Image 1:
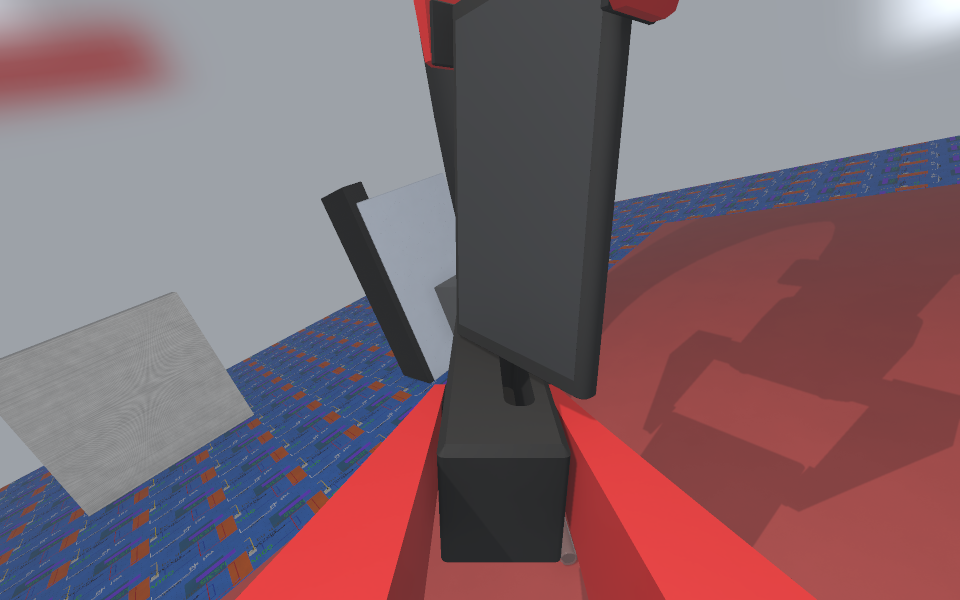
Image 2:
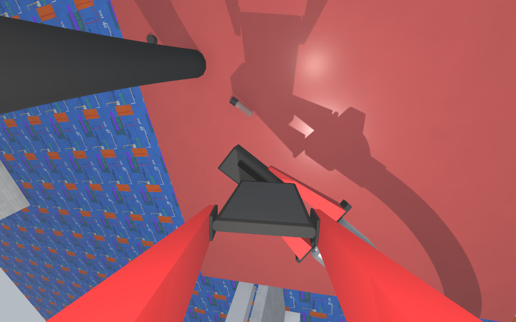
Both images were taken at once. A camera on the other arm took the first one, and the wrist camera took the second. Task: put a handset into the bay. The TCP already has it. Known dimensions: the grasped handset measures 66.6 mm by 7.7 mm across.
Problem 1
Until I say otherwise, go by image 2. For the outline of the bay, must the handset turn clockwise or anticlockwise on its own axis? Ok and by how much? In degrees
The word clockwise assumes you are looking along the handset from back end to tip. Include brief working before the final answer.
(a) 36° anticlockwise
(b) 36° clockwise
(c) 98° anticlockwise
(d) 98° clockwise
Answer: Across its tip, its midline runs from [240, 183] to [295, 186]
Matched to the bay, that would run from [246, 167] to [289, 201]
So it's rolled about 36° anticlockwise
Answer: b
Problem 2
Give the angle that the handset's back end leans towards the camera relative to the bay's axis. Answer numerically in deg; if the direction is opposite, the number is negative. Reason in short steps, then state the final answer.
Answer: If it were straight, the handset would be seen about 16° from end-on
It's seen about 14° from end-on
Its back end leans 16 - 14 = 2° nearer to the camera, so its tip points further from the camera
Answer: 2
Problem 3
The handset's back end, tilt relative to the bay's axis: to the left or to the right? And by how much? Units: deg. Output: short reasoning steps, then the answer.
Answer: Tip at [267, 184]
50 mm back along its center line: [266, 197]
If it were straight, that would be at [268, 199]
The difference has a component of 2.0 px to the left
At about 1.05 px/mm, that's 2.0 / 1.05 = 1.9 mm
Its back end leans asin(1.9 / 50) = 2° that way, so its tip points to the right
Answer: 2° left
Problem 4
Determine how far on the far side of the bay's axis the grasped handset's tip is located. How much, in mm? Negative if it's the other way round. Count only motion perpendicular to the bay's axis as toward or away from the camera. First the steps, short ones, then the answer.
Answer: Image 2: tip at [267, 184], bay at [260, 179]
Image 1: tip at [514, 357], bay at [511, 352]
Let g be the gap along the axis, d the offset away from image 2's camera, and s the offset to the right in image 2
s ≈ 8.0 mm
In image 2 it looks 6.1 mm out along the axis: 0.25 g + 0.97 d - 0.06 s = 6.1
In image 1 it looks -1.7 mm out along the axis: 0.89 g - 0.31 d - 0.33 s = -1.7
Solving: g = 3.1 mm, d = 6.0 mm
Answer: 6.0
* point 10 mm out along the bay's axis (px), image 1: [511, 328]
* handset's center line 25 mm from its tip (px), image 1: [516, 289]
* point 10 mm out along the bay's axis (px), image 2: [260, 181]
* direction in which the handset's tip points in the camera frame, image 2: [0.08, -0.13, 0.99]
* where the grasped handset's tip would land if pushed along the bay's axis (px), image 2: [267, 184]
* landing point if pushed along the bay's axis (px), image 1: [514, 365]
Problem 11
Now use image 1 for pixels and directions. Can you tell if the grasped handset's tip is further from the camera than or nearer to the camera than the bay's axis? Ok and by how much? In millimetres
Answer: 9.9 mm nearer
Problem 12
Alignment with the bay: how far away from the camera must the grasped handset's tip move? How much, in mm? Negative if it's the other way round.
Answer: 9.9
